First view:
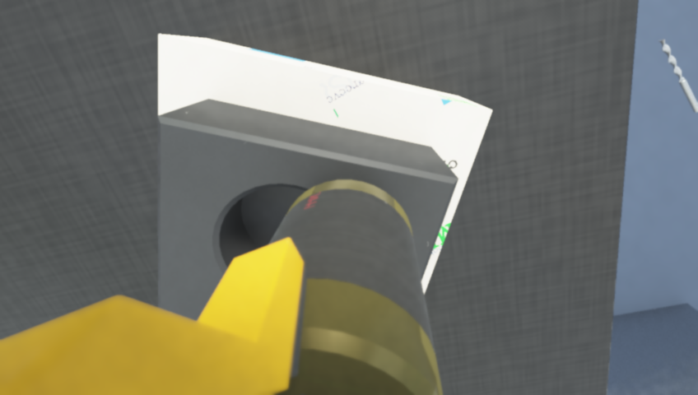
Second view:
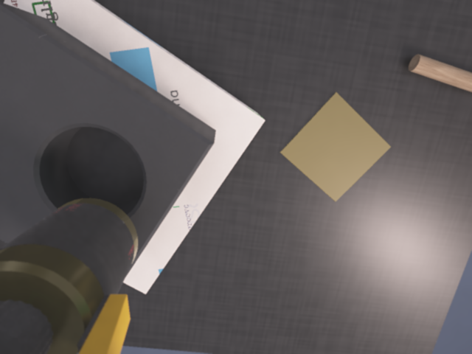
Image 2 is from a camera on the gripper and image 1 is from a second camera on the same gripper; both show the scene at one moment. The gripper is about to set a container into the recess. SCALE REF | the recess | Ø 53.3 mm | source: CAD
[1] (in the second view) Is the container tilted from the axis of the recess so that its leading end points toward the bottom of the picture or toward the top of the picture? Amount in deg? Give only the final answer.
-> Down, 4°
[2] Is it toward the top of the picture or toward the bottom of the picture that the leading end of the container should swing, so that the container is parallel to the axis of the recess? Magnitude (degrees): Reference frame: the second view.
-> Up, 4°
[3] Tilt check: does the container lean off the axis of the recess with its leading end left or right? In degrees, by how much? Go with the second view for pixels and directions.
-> Left, 3°
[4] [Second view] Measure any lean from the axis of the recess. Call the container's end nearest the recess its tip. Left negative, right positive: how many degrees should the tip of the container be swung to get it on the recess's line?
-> 3°
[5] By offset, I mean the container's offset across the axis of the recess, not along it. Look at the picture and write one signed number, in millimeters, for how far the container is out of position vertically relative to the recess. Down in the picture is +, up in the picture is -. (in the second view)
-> +28.3 mm
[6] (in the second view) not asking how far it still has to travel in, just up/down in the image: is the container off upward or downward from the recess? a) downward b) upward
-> a
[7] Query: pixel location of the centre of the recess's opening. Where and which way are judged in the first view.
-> (284, 250)
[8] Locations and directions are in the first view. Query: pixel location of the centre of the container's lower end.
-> (347, 238)
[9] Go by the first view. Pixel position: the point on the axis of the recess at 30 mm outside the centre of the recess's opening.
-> (268, 300)
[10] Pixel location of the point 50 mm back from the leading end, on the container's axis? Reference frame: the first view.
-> (327, 350)
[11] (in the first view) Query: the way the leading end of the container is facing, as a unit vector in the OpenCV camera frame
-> [0.08, -0.38, 0.92]
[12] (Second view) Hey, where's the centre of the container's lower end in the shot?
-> (93, 239)
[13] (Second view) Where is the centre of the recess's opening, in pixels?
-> (90, 178)
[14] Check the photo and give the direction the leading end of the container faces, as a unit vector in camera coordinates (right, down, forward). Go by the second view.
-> [-0.08, -0.22, 0.97]
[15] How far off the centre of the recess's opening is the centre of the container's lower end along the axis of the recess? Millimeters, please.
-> 13.0 mm
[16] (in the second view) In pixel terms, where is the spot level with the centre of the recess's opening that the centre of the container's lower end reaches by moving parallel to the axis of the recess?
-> (102, 228)
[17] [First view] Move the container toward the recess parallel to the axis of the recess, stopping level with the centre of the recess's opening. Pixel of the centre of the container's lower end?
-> (347, 221)
